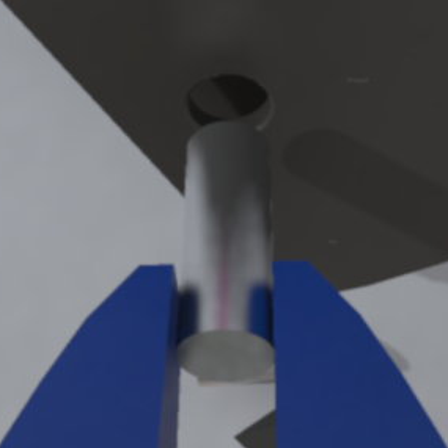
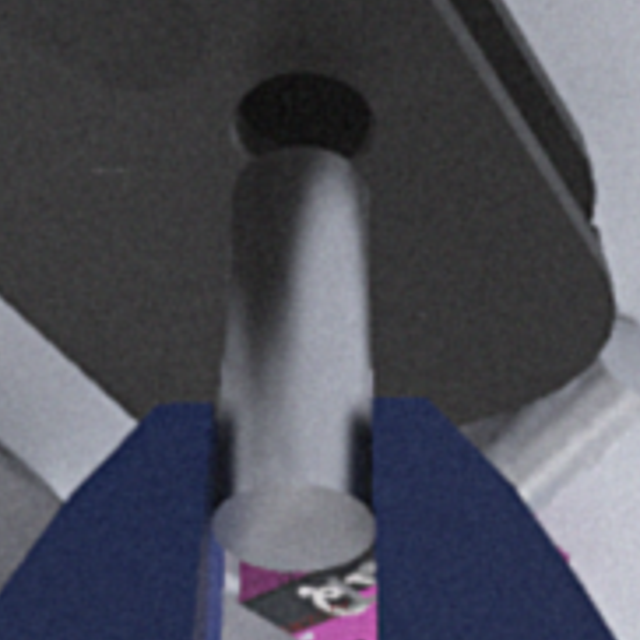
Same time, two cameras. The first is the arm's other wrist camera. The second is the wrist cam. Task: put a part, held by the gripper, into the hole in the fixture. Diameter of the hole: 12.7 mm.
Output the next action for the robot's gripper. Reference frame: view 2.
It's lined up and straight, so slide it straight in.
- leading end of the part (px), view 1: [228, 150]
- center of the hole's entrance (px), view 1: [228, 108]
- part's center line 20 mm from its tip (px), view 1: [226, 259]
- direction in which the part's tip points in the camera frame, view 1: [0.03, -0.74, 0.67]
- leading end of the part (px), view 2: [299, 196]
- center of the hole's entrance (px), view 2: [302, 128]
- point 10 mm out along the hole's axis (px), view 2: [300, 203]
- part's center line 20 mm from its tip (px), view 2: [296, 370]
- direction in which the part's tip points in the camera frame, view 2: [0.03, -0.74, 0.67]
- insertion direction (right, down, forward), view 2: [0.03, -0.74, 0.67]
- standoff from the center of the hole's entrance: 9.1 mm
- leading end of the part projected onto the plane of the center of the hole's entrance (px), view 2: [301, 127]
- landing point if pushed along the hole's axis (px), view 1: [229, 108]
